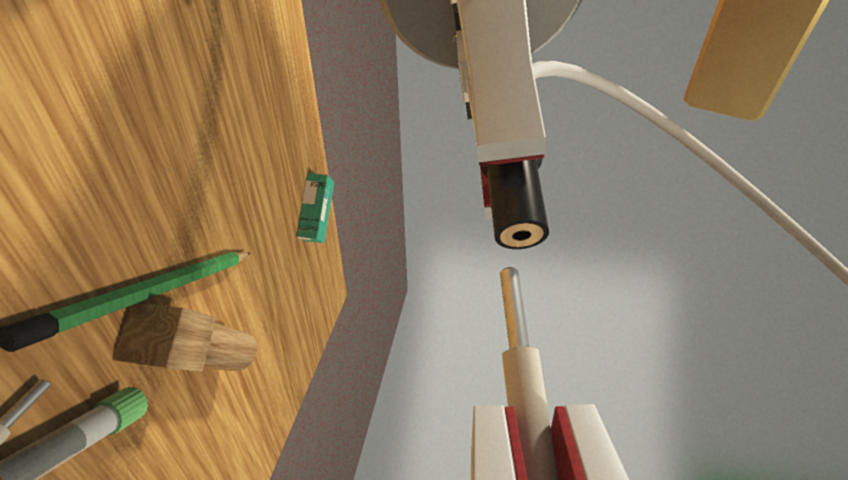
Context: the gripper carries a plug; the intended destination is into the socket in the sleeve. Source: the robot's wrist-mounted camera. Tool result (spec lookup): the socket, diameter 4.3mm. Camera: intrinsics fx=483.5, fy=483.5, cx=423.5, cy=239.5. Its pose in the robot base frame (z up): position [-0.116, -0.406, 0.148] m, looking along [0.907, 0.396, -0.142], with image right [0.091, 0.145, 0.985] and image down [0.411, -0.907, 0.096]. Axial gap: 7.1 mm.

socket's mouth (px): (521, 235)
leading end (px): (508, 269)
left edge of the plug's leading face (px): (502, 270)
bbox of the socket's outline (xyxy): [511, 230, 531, 240]
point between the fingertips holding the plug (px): (530, 430)
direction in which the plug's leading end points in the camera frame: [-0.04, -0.87, 0.49]
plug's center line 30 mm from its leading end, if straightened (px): (526, 415)
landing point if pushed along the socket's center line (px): (505, 241)

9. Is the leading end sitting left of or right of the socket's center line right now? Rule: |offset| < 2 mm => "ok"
left

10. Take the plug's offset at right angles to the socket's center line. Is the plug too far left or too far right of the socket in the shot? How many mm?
Left, 3.7 mm

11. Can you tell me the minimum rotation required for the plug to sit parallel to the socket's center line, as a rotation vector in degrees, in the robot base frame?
[1, -1, -3]

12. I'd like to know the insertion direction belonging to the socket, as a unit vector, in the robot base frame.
[0.14, 0.98, -0.17]

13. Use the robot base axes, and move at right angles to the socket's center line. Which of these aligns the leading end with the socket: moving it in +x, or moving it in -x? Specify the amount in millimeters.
-x, 2.1 mm

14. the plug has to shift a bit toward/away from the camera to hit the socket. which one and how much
toward, 1.7 mm

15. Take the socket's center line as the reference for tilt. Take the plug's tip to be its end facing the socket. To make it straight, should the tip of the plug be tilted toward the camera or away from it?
The tip should be tilted 3° away from the camera.

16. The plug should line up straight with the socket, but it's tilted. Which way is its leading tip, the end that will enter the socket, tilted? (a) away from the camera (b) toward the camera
b

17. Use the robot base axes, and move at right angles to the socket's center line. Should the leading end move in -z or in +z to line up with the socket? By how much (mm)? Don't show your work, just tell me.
+z, 3.3 mm
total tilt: 3°
